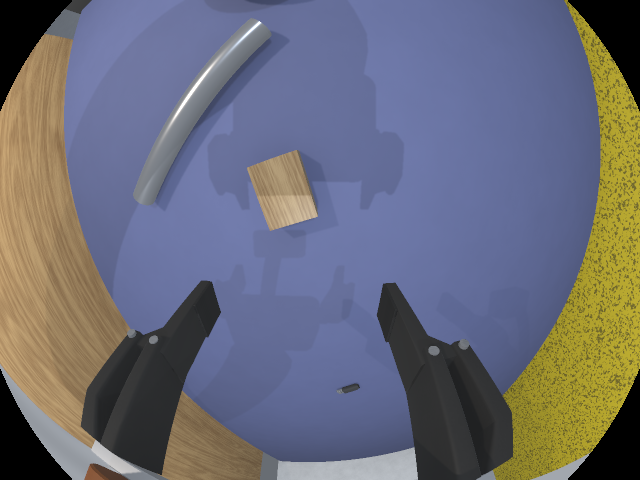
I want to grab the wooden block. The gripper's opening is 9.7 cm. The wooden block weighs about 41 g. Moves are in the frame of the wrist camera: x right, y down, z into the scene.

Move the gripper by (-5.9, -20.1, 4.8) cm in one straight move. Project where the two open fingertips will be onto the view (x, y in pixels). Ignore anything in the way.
(206, 84) and (295, 72)

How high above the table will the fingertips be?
-1.0 cm

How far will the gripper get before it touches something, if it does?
About 15.7 cm
